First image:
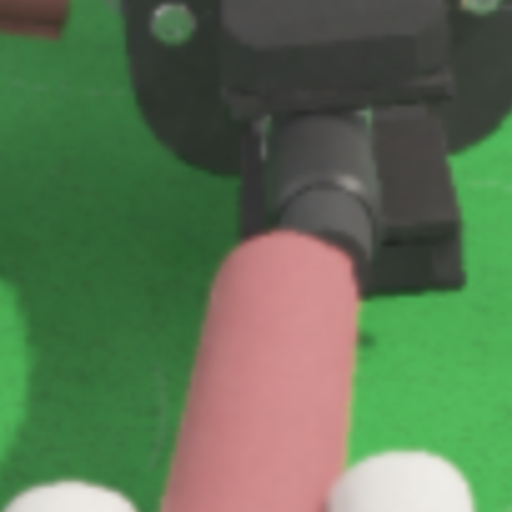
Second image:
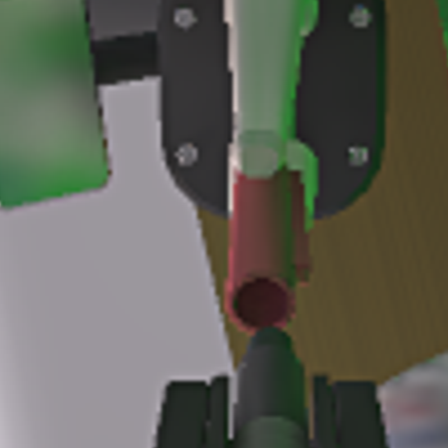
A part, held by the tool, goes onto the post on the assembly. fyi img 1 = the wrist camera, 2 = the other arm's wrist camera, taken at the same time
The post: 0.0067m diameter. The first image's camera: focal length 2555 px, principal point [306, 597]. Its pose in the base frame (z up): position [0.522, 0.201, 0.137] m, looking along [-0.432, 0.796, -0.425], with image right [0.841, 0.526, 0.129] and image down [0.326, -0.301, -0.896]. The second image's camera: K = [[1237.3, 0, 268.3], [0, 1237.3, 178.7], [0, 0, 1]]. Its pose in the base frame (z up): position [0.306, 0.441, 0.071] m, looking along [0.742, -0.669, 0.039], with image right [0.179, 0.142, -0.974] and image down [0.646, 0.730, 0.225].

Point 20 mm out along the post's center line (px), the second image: [270, 281]
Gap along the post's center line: 0.3 cm
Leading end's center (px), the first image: [285, 301]
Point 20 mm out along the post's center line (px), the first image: [338, 412]
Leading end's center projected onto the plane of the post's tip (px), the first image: [284, 285]
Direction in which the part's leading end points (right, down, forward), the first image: [0.05, -0.45, 0.89]
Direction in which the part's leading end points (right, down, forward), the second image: [0.00, 0.32, -0.95]

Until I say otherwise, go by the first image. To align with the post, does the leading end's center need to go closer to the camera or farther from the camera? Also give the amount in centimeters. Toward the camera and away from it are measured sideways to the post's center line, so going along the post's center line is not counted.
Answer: Farther, 0.1 cm

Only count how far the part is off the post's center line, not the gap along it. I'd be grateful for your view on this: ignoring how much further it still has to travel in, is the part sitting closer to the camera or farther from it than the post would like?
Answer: closer
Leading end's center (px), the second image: [261, 303]
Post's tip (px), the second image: [270, 332]
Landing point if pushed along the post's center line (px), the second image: [261, 312]

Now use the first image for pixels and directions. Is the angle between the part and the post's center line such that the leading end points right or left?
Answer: Right

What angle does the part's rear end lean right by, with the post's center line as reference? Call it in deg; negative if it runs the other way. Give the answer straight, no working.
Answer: -4
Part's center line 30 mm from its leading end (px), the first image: [255, 489]
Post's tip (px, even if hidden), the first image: [329, 298]
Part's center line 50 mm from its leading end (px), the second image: [261, 183]

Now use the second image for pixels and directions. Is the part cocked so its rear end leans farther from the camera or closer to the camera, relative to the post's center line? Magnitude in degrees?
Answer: Closer, 4 degrees

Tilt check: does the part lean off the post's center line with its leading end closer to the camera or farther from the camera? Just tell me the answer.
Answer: Farther
